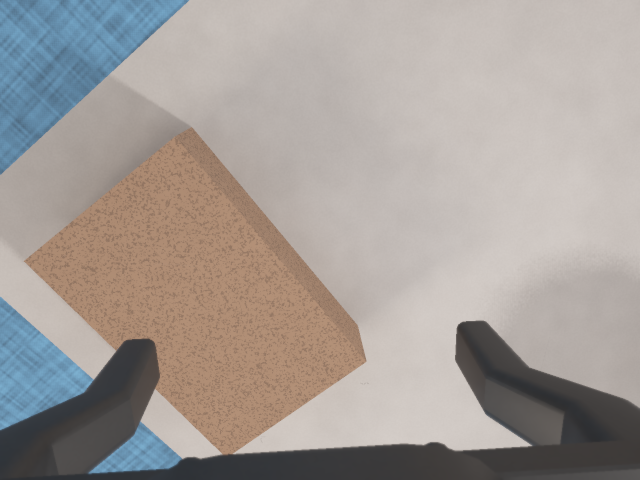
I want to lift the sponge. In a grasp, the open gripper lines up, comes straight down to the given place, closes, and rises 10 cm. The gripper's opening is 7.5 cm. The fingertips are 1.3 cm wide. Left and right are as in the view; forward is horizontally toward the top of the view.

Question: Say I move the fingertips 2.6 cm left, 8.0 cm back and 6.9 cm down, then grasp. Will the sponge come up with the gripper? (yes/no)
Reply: no

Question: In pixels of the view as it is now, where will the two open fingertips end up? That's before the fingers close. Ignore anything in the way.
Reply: (152, 443) and (331, 432)
